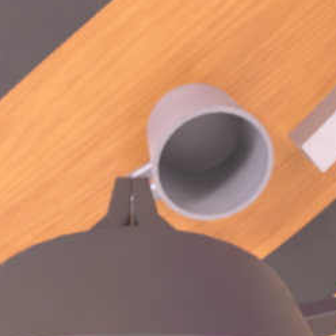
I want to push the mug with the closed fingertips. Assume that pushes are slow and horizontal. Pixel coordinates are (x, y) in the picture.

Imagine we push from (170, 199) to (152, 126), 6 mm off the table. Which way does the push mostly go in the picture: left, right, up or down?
up

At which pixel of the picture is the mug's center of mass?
(195, 147)

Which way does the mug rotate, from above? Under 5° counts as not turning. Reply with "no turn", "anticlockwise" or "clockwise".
clockwise
